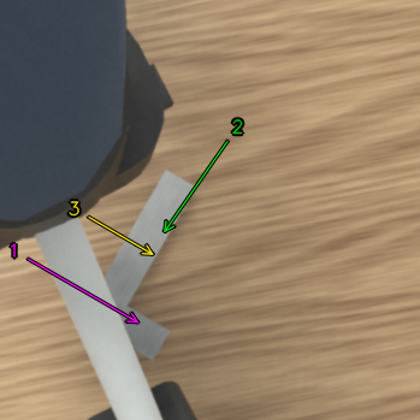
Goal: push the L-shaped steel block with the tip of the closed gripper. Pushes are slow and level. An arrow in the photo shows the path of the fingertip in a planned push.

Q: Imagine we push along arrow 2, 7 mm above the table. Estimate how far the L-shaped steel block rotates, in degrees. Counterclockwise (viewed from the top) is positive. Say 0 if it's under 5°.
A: 0
